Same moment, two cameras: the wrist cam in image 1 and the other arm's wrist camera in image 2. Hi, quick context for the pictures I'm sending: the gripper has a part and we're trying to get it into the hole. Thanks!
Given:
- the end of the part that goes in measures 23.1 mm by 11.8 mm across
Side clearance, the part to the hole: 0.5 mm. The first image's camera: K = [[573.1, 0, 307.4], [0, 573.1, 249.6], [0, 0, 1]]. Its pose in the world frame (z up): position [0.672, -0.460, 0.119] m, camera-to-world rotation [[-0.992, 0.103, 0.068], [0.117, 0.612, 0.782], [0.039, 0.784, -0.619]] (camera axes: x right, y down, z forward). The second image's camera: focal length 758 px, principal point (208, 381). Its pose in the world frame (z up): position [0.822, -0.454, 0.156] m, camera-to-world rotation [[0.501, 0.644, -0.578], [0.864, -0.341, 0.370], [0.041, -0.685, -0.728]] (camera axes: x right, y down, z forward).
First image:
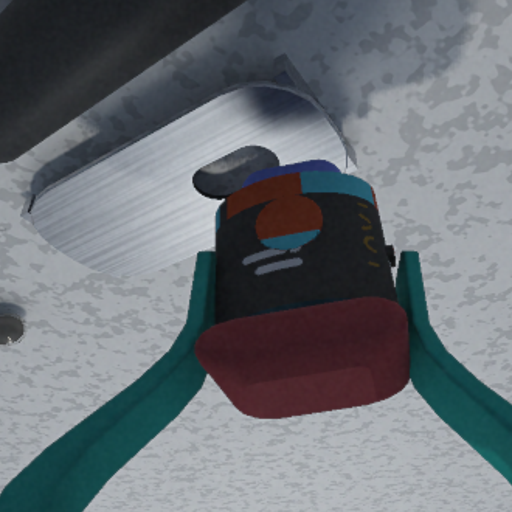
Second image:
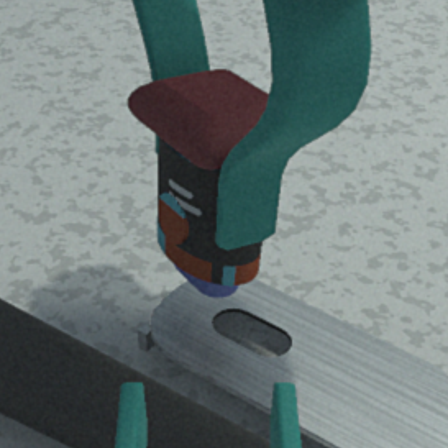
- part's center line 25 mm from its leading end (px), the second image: (210, 192)

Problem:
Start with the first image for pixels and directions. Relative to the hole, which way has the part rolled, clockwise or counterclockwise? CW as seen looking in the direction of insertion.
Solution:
clockwise
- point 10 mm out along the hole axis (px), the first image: (233, 203)
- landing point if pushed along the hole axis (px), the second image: (203, 307)
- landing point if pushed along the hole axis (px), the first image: (290, 146)
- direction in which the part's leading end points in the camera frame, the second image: [-0.06, 0.73, 0.68]
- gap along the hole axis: 11.7 mm
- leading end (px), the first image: (291, 181)

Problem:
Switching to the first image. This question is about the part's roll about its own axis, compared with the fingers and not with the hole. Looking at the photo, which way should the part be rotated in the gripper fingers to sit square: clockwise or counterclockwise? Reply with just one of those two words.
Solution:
clockwise
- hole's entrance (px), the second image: (251, 331)

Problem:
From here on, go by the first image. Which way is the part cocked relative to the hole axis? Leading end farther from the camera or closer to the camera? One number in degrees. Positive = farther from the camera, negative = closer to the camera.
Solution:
-2
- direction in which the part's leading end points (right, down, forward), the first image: [-0.09, -0.81, 0.58]
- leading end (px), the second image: (205, 275)

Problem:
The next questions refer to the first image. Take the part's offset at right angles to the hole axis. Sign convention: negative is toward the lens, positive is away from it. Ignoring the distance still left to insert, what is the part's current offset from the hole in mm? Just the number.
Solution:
-9.4

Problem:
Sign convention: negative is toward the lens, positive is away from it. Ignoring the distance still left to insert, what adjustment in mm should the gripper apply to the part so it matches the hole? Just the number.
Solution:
9.4
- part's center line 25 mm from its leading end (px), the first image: (301, 272)

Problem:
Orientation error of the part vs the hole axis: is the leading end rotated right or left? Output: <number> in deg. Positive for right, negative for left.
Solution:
-3

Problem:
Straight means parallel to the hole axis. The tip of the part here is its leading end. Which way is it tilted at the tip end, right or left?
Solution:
left
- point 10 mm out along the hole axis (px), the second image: (254, 304)
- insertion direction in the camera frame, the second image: [-0.04, 0.68, 0.73]
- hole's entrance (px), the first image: (235, 173)
